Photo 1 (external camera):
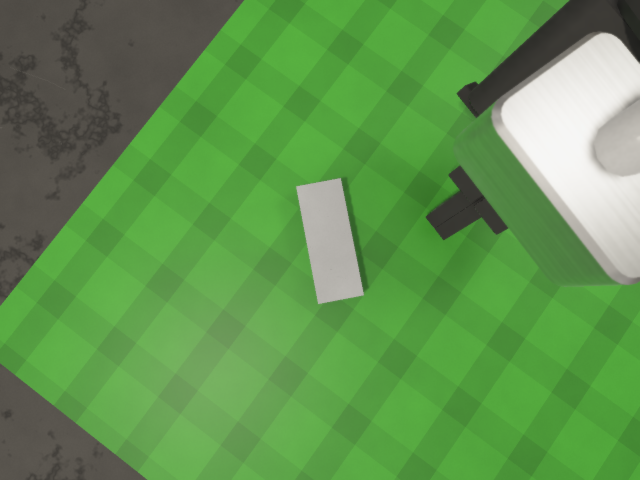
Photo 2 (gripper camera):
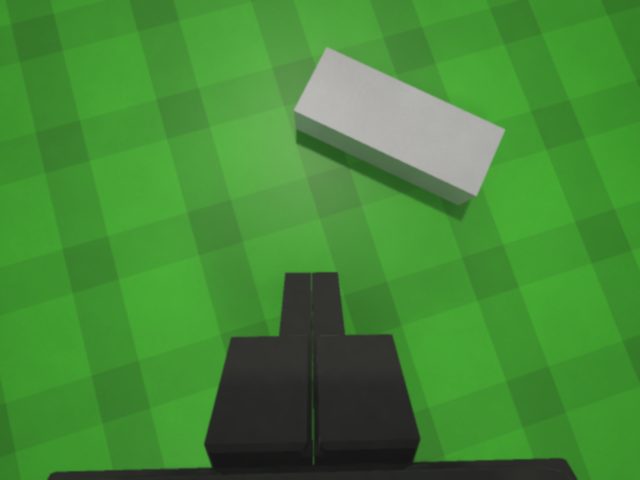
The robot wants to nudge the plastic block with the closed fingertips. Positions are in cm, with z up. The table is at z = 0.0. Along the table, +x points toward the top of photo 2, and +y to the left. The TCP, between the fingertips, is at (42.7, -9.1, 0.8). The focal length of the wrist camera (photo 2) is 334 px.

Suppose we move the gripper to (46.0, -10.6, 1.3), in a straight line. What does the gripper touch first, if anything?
Nothing

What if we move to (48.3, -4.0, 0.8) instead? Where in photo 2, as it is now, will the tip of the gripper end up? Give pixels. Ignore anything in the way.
(165, 130)
